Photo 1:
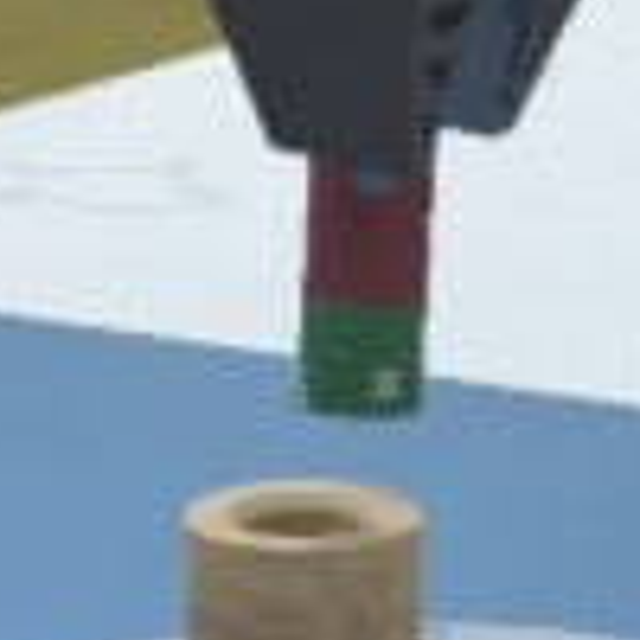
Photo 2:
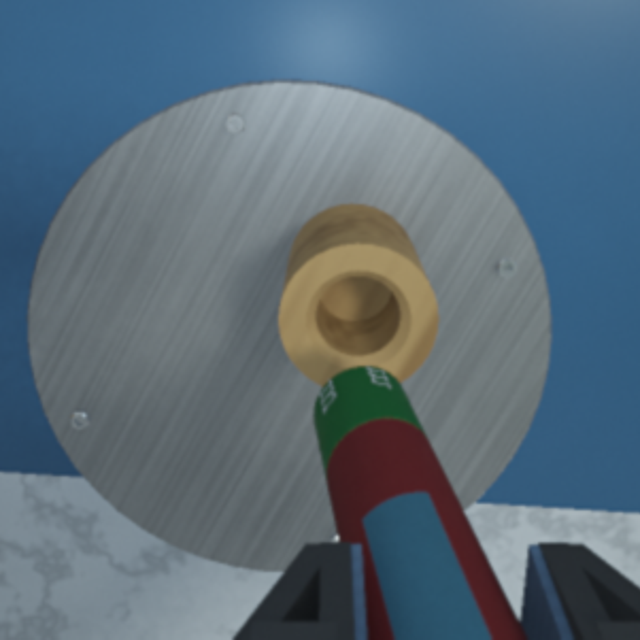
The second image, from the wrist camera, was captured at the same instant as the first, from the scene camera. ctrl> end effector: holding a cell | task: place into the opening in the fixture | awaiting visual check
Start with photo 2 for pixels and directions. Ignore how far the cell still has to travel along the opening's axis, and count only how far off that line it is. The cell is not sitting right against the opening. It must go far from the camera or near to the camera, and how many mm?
Near to the camera, by 7 mm.
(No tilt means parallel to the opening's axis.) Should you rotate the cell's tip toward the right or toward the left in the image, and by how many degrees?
Toward the right, 9°
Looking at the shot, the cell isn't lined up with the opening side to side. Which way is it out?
Left
